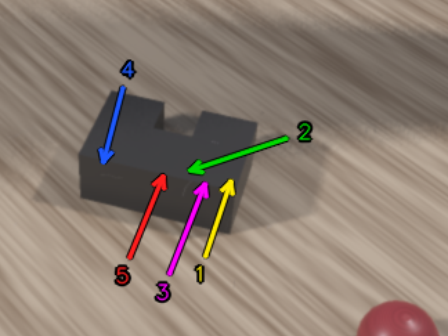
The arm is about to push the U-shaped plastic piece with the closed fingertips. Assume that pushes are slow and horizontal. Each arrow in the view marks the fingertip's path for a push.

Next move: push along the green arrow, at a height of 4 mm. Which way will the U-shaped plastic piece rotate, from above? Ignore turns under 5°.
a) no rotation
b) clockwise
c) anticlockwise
b
